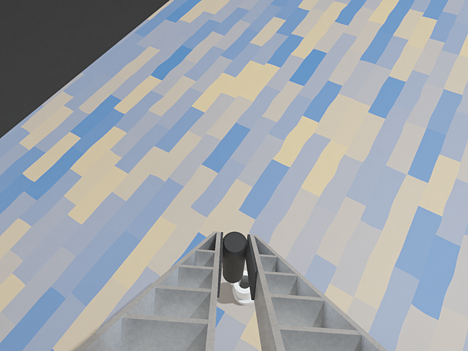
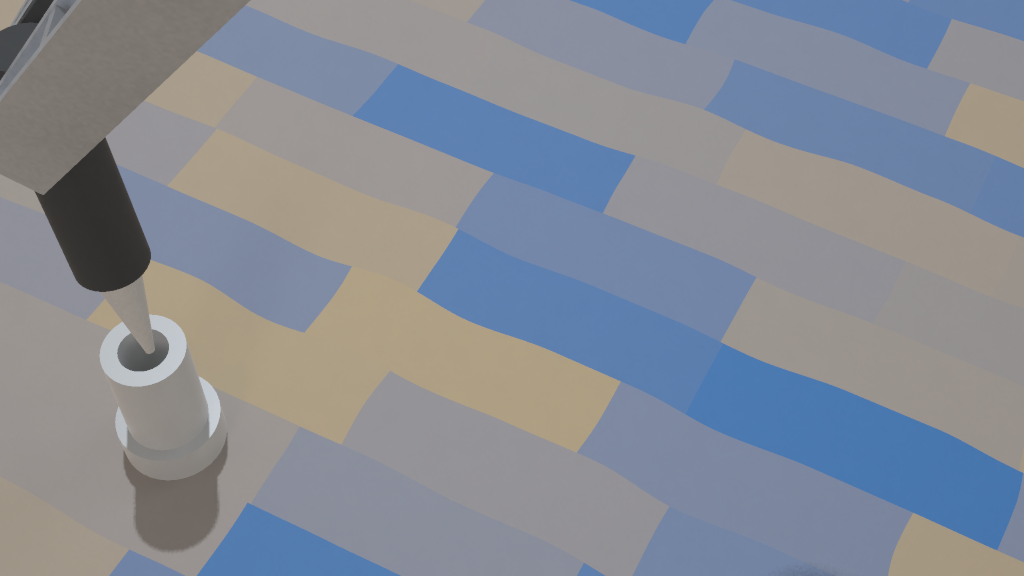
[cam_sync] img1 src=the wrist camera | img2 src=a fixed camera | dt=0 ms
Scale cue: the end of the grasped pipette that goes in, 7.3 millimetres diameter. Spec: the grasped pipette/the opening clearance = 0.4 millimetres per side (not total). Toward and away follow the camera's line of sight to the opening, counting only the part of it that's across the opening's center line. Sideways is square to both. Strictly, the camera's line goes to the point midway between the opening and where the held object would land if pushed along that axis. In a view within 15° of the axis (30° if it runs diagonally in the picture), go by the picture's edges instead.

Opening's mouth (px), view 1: (244, 281)
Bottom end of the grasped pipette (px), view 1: (232, 284)
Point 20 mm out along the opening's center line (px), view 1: (243, 273)
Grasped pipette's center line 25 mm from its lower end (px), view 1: (233, 269)
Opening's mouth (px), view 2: (143, 350)
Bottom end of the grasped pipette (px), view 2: (150, 349)
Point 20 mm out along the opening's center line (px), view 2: (114, 274)
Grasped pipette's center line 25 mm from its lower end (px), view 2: (101, 237)
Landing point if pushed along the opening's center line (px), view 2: (163, 385)
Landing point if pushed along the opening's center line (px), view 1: (233, 288)
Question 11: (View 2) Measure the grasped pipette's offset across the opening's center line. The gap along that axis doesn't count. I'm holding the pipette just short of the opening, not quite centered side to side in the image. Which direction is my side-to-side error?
Rightward.
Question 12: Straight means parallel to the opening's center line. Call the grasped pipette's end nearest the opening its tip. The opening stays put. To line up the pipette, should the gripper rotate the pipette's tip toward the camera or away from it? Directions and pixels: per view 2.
Rotate the tip 6° away from the camera.
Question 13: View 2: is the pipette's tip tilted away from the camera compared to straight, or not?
no
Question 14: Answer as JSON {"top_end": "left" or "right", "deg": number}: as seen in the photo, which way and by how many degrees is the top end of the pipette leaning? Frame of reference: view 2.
{"top_end": "left", "deg": 2}
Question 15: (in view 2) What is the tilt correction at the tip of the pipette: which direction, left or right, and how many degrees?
Left, 2°
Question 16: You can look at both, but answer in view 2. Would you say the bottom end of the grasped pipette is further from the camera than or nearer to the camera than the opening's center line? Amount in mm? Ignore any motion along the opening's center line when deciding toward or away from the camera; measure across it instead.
Nearer, 7.6 mm
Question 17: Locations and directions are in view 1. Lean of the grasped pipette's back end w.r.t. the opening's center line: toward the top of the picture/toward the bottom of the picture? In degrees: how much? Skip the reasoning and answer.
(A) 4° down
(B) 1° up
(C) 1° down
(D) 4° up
D
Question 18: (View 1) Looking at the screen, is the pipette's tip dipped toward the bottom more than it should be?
Yes
